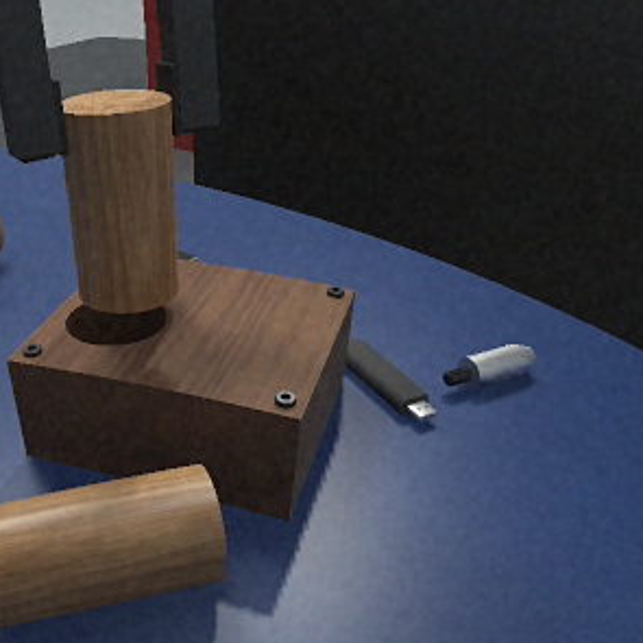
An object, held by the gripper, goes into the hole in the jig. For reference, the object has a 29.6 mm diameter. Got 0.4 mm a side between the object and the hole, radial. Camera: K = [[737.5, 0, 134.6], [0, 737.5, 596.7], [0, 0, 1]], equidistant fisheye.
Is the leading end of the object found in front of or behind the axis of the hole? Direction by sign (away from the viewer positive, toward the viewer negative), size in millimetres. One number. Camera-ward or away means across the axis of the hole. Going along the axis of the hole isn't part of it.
5.5
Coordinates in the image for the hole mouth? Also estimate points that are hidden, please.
[116, 319]
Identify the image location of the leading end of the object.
[128, 289]
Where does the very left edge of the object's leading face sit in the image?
[79, 293]
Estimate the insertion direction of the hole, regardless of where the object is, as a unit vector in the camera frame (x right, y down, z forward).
[0.06, 0.62, 0.78]
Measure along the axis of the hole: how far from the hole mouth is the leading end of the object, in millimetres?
7.0 mm
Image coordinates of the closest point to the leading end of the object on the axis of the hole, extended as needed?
[114, 299]
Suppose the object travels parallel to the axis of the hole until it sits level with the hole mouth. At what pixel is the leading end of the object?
[130, 309]
